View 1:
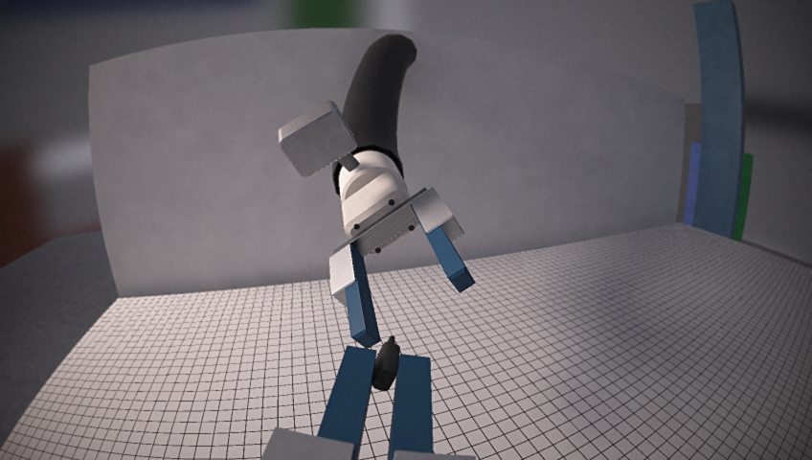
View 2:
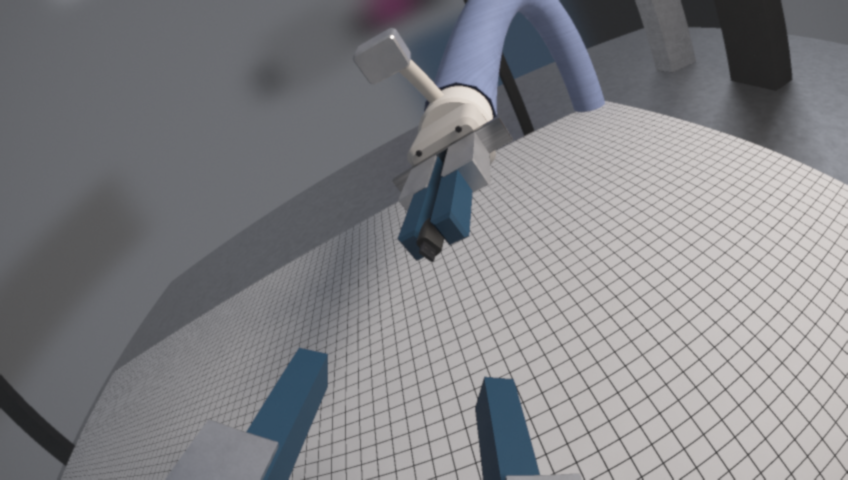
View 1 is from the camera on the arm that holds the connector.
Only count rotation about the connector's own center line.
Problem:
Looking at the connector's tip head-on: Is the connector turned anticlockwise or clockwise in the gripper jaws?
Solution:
anticlockwise

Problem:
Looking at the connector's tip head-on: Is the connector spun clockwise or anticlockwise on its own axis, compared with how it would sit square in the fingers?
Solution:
anticlockwise
